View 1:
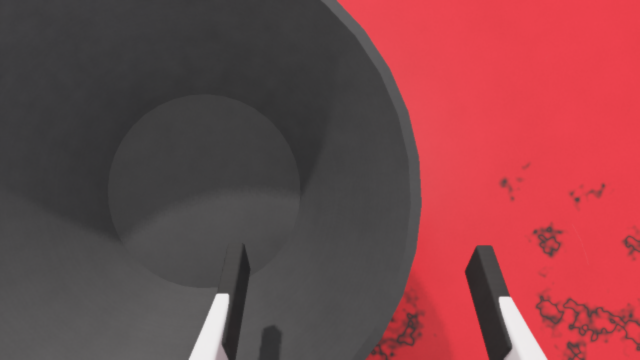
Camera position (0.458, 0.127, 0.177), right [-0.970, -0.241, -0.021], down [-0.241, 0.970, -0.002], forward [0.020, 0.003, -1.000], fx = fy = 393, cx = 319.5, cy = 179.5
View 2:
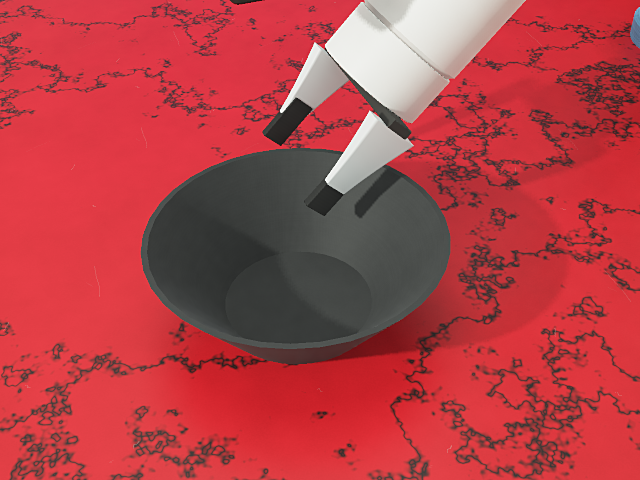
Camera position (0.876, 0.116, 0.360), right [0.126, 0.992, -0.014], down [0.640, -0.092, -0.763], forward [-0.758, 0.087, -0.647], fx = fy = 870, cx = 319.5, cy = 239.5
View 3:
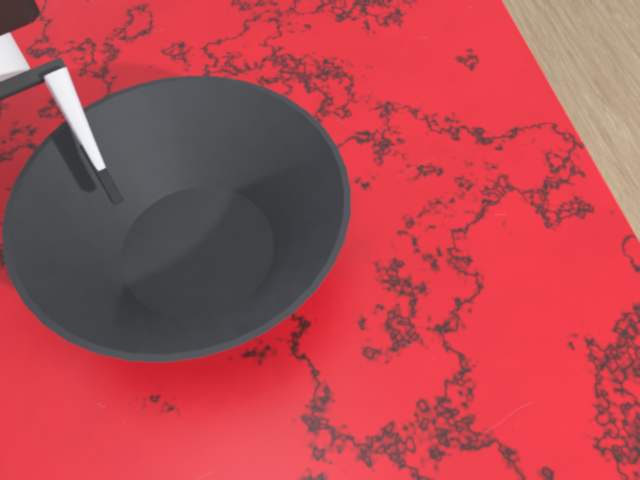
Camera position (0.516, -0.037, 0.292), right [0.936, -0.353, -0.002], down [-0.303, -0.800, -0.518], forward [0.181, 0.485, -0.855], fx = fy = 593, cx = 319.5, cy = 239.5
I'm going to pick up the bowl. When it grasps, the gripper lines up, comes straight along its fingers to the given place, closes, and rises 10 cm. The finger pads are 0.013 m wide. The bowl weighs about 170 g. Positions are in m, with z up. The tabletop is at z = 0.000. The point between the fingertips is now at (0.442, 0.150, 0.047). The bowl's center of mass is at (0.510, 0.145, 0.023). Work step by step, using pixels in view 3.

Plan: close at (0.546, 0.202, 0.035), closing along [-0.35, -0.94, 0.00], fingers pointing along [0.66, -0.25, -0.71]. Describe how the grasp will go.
Open fingertips: (218, 174) and (229, 78)
Their height above the table: 0.035 m
Way in: clear.
The fingers overlap it by 0.033 m from their tips.
Width at the pads: 0.021 m
Once gripped, the pads press on it about 20° from head-on.
Weight: about 170 g
Center of mass: (191, 230)
That's more twist than the pads can resist.
Answer: It swings in the fingers, since they grip too far from its center of mass.
